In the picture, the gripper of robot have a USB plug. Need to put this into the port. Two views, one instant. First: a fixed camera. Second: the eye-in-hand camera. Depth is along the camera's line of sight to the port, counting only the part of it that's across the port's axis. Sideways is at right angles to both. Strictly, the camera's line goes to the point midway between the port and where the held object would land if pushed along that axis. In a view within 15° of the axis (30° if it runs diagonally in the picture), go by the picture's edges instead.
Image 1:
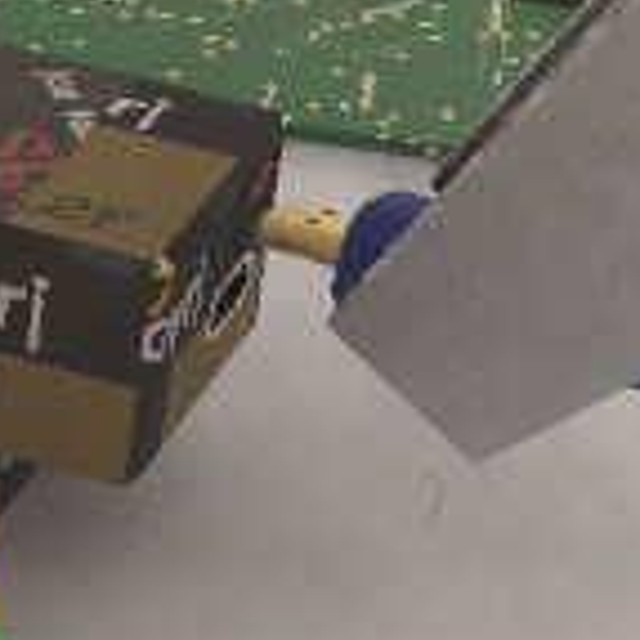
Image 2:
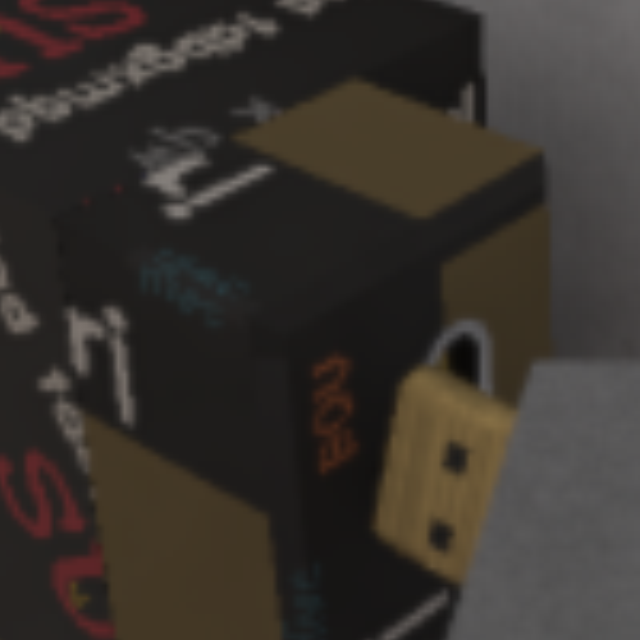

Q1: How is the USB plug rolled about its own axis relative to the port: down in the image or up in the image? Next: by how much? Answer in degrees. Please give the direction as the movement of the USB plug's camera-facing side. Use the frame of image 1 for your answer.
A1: Up, 12 deg
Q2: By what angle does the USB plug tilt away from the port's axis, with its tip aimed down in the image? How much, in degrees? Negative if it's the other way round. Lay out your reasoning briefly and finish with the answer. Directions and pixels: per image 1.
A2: Tip at [273, 220]
10 mm back along its center line: [403, 259]
If it were straight, that would be at [407, 254]
The difference has a component of 5.9 px down in the image
At about 14.15 px/mm, that's 5.9 / 14.15 = 0.4 mm
Its back end leans asin(0.4 / 10) = 2° that way, so its tip points up in the image
Final answer: -2
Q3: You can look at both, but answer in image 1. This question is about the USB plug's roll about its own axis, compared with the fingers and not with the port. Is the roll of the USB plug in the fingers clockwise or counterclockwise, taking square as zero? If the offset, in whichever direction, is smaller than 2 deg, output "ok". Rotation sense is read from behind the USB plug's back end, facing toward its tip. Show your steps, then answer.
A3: Across its tip, its midline runs from [270, 237] to [277, 204]
Square in the fingers, that would run from [272, 235] to [275, 206]
So it's rolled about 23° clockwise
Final answer: Clockwise
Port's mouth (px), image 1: [229, 295]
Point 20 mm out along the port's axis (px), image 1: [497, 363]
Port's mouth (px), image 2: [458, 422]
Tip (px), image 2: [402, 451]
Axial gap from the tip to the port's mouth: 1.8 mm
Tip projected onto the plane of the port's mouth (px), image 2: [367, 434]
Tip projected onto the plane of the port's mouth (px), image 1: [249, 214]
